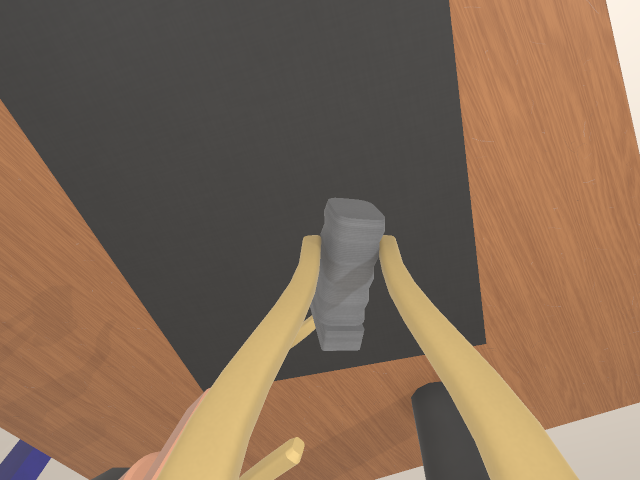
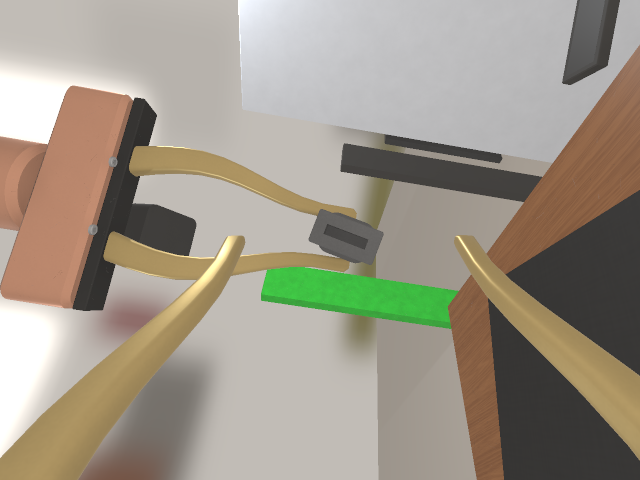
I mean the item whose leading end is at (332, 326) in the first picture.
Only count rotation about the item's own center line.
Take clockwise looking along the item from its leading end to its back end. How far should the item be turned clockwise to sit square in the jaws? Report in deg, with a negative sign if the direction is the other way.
-13

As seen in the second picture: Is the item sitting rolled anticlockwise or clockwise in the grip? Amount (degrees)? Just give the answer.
clockwise, 13 deg

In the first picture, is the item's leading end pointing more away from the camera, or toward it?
away

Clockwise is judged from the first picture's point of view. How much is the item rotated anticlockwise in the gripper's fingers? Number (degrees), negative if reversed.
13

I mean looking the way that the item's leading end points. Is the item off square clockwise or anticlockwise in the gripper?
anticlockwise
